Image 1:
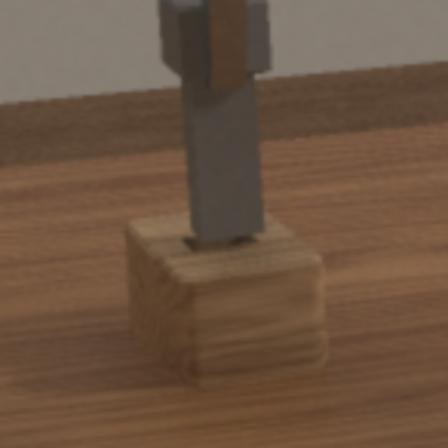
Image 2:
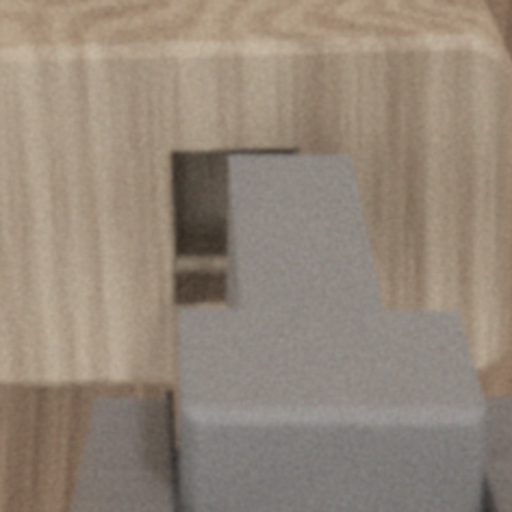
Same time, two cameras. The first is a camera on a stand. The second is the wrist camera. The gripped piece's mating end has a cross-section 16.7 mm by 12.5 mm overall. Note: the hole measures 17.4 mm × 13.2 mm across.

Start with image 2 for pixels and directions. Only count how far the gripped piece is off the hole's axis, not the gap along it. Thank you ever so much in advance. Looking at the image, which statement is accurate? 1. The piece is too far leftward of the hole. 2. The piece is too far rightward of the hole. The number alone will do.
2
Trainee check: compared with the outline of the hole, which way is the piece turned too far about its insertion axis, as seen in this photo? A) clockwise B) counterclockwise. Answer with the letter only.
A
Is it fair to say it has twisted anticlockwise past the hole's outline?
No
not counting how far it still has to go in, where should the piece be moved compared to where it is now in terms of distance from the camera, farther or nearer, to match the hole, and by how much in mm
farther, 0.8 mm
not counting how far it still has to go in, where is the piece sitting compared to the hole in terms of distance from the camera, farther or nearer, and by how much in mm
nearer, 0.8 mm
